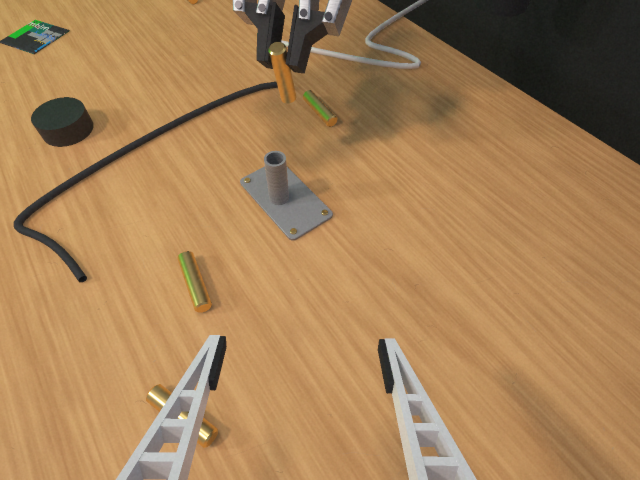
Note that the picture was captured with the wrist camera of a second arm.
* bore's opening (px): (274, 158)
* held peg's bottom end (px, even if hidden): (288, 98)
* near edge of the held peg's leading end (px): (289, 103)
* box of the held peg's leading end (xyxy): [282, 93, 295, 103]
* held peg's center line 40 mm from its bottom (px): (277, 51)
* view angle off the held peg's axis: 44°
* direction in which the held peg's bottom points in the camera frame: [0.12, 0.40, 0.91]
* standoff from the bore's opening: 15 mm
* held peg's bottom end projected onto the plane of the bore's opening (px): (290, 116)

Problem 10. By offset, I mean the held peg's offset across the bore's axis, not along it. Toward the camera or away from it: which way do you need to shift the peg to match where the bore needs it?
Toward

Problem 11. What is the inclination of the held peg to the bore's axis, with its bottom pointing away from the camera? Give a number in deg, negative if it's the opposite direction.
10

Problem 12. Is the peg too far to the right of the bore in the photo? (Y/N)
Y

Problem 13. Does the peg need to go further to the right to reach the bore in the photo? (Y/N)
N
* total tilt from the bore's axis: 13°
